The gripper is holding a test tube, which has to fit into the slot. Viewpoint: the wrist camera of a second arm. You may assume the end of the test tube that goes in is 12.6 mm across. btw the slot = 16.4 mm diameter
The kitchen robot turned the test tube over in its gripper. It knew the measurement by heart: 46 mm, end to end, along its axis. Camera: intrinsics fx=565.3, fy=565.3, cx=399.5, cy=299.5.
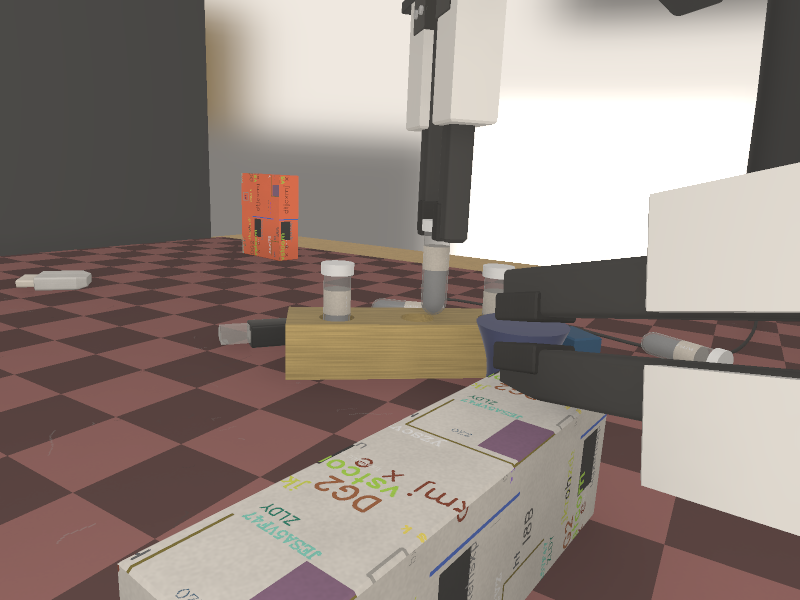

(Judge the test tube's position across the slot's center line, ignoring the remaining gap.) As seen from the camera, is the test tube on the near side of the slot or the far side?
far

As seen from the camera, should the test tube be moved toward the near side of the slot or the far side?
near

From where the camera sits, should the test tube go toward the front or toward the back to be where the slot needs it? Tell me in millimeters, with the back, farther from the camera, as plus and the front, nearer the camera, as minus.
-9 mm

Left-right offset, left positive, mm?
-7 mm
